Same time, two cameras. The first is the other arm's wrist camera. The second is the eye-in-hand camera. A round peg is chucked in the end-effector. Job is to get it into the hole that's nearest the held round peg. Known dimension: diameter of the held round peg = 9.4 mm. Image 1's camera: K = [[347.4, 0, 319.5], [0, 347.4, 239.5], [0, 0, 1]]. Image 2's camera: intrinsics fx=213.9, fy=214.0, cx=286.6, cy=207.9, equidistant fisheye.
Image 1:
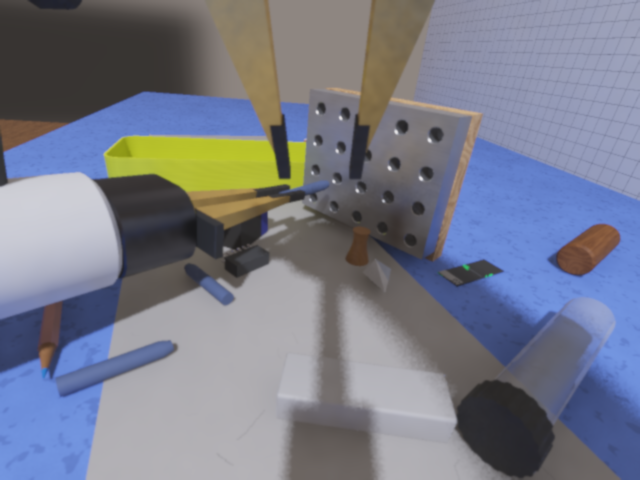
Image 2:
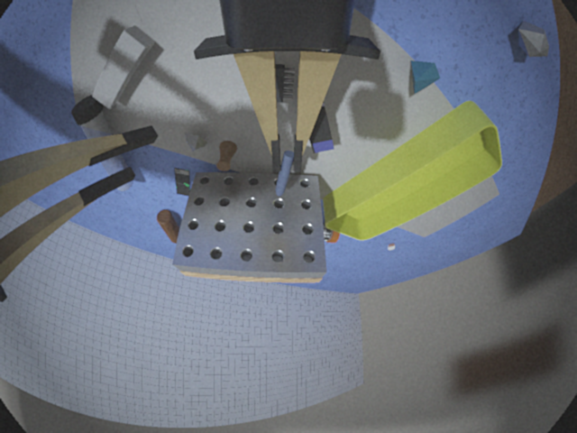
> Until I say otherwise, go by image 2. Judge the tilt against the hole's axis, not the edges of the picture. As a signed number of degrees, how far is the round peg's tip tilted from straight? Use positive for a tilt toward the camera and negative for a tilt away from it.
+6°

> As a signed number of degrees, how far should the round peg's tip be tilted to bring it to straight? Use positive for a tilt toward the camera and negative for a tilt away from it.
-6°

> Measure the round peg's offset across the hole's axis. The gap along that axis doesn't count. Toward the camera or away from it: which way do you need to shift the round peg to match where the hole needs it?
Toward

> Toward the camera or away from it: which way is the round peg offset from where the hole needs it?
Away

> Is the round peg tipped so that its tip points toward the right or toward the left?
Its tip points toward the left.

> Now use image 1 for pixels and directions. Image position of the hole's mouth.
(337, 178)

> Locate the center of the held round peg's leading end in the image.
(327, 183)

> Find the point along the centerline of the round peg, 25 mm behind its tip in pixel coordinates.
(305, 190)

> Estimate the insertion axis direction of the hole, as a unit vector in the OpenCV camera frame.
[0.69, -0.28, 0.66]

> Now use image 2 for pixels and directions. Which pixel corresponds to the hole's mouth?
(278, 203)

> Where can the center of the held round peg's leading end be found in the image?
(279, 193)

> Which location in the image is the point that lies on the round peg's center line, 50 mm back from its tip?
(289, 155)

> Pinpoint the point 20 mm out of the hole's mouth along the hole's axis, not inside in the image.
(279, 192)

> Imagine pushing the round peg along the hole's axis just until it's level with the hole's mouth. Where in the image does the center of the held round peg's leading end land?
(278, 201)

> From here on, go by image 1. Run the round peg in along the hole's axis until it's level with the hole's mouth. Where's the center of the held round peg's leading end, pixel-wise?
(336, 181)

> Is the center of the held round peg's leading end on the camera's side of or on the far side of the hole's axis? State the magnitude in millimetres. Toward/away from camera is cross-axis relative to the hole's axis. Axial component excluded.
far side, 1 mm

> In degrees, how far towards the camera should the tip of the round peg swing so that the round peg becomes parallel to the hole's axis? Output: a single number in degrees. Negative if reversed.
-9

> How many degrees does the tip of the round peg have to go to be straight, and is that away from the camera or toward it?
9°, away from the camera
